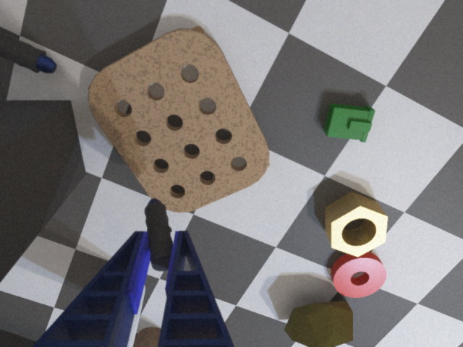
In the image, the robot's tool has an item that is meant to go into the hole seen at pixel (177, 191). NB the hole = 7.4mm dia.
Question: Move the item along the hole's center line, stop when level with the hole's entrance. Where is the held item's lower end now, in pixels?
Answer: [158, 188]
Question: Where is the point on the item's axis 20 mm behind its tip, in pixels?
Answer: [159, 234]
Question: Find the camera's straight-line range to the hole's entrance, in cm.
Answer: 17.0 cm
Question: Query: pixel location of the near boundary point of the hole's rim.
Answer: [179, 185]
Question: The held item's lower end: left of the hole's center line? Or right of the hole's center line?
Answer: Left
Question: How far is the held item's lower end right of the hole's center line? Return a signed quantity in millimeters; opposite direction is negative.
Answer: -8.6
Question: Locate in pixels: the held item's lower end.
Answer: [154, 201]
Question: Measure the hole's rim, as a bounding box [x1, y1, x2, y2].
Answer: [169, 184, 185, 198]
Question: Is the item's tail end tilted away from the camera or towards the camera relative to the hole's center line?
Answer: Away
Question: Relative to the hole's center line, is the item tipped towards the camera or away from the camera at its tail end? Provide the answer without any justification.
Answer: Away
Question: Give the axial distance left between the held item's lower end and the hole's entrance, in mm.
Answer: 11.5
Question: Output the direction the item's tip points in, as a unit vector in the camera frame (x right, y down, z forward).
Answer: [-0.27, -0.60, 0.75]
